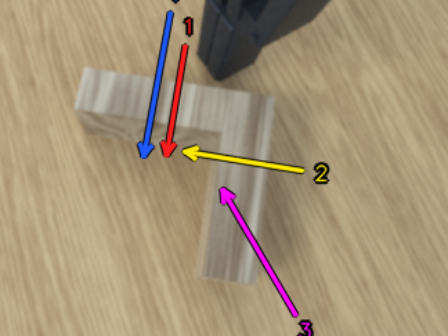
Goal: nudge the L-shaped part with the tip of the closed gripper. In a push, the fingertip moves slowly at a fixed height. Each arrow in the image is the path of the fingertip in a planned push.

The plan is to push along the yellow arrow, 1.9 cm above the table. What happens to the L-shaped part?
It slides along with almost no turn.
